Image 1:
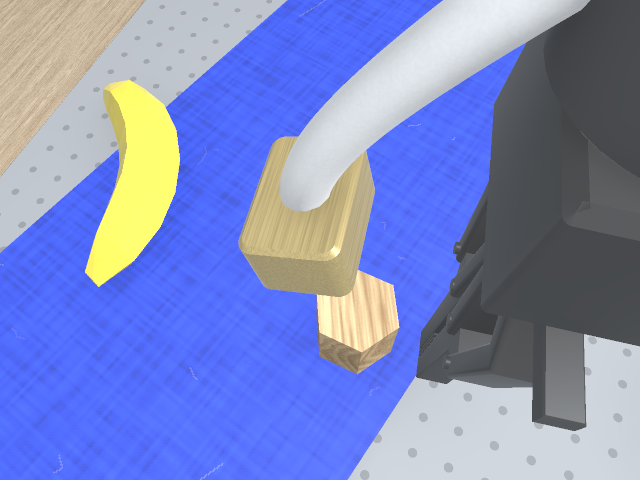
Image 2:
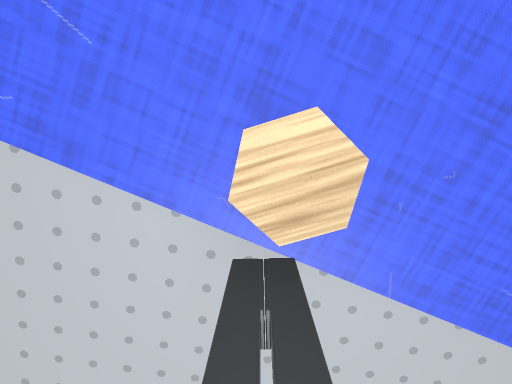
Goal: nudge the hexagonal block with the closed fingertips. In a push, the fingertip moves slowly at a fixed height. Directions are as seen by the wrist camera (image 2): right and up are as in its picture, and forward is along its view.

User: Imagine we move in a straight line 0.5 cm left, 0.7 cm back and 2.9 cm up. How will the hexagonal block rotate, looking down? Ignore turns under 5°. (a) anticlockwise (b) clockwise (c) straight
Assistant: b

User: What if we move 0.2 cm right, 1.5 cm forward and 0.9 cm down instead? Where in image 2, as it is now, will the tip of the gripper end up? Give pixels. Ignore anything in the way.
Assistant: (266, 286)

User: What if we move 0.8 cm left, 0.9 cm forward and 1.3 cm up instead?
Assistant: (242, 233)

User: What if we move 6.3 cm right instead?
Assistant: (443, 275)

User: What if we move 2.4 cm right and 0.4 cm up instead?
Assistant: (333, 264)

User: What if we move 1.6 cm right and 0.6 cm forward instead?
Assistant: (307, 269)

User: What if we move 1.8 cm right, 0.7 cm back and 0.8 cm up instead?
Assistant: (320, 256)
